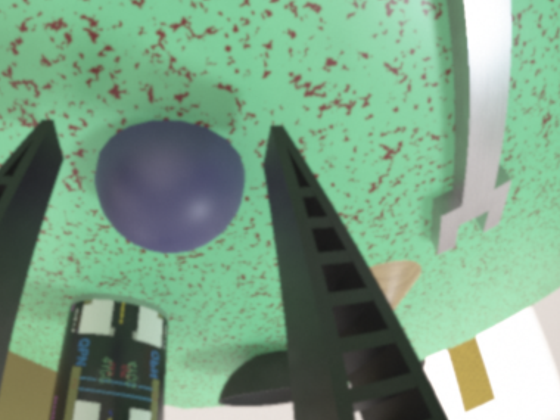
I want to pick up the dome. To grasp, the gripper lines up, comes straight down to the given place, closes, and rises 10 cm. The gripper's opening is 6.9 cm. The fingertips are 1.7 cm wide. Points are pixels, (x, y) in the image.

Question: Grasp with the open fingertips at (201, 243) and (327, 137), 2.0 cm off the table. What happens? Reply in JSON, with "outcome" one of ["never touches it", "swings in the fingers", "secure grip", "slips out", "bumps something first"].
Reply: {"outcome": "bumps something first"}
